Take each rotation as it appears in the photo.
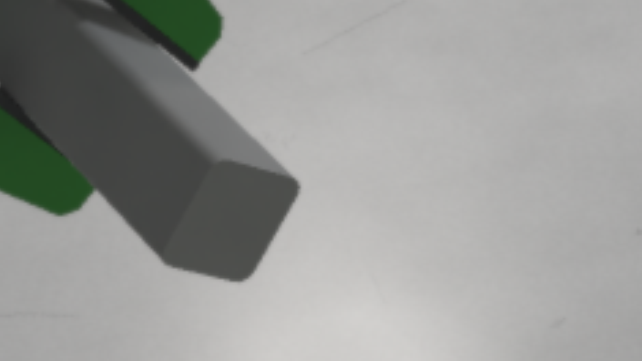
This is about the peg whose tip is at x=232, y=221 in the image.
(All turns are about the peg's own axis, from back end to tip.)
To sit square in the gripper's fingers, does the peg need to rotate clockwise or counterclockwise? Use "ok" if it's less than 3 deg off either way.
clockwise
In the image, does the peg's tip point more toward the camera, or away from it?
toward
